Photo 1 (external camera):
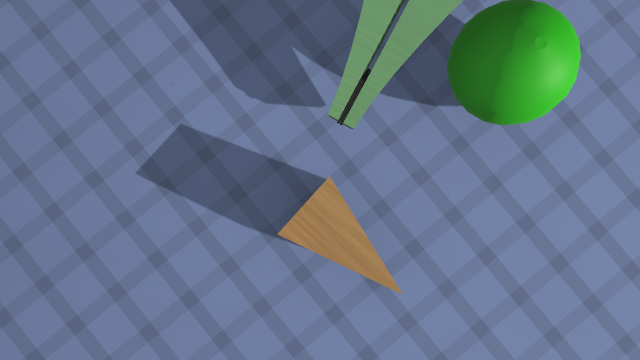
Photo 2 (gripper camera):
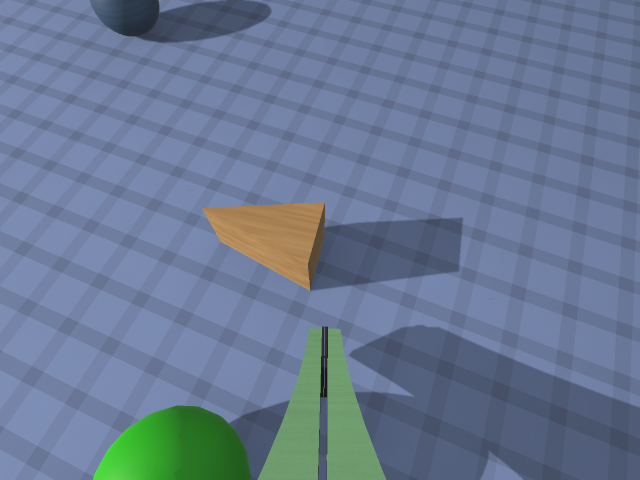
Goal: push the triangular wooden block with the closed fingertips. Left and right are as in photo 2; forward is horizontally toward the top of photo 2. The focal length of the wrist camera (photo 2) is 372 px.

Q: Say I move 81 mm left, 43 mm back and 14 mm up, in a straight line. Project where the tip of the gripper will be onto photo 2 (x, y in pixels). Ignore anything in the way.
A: (88, 460)

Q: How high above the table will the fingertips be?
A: 27 mm

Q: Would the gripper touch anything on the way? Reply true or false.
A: true
